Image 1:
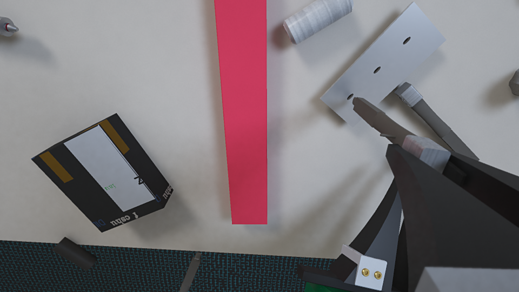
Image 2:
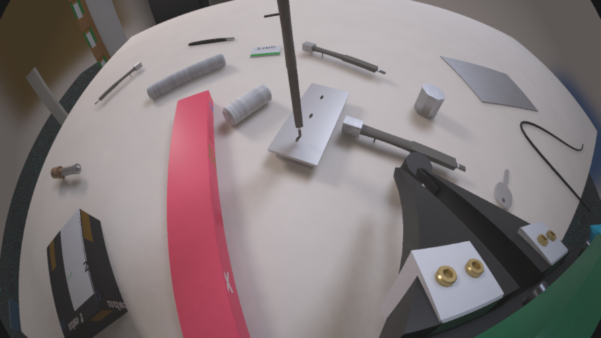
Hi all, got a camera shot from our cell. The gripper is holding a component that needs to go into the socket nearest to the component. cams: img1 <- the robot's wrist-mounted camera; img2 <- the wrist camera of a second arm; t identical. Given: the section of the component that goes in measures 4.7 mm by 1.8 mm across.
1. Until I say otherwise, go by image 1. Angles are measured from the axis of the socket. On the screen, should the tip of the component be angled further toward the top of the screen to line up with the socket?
Yes

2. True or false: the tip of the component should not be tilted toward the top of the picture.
False

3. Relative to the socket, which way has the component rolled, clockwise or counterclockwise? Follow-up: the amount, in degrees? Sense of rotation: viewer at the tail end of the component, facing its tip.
Hard to tell from this view: somewhere between 19.0° counterclockwise and 50.0° counterclockwise. I'd look again from closer, or from another side.

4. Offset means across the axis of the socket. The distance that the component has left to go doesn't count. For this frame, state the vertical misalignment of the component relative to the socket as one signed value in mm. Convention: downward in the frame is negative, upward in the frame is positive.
-1.1 mm

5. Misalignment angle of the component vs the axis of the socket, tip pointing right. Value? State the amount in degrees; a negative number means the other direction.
+2.5

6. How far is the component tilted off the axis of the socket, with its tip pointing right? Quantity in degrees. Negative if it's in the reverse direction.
+2.5

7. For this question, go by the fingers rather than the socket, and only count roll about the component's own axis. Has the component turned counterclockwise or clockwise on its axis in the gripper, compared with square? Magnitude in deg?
Can't tell exactly from this view: probably between 15.0° clockwise and 16.0° counterclockwise. I'd look again from closer, or from another side.

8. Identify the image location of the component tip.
[354, 100]

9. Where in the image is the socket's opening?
[350, 96]

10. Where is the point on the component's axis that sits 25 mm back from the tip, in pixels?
[366, 110]

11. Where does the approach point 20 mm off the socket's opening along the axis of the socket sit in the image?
[360, 106]

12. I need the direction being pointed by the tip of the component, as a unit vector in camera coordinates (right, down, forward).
[0.06, -0.37, 0.93]

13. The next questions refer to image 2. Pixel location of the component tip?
[300, 134]

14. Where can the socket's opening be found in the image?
[297, 139]

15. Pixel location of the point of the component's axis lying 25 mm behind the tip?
[295, 98]

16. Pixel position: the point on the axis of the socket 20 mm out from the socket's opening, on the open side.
[296, 114]

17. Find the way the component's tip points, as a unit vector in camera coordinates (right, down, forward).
[0.08, 0.58, 0.81]

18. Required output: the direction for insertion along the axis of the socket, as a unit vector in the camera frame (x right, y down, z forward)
[0.02, 0.53, 0.84]

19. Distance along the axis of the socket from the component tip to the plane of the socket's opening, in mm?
4.6 mm

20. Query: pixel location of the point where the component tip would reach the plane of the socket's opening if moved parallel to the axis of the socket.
[300, 139]

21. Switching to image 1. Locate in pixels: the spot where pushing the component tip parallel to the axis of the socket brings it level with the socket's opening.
[351, 98]
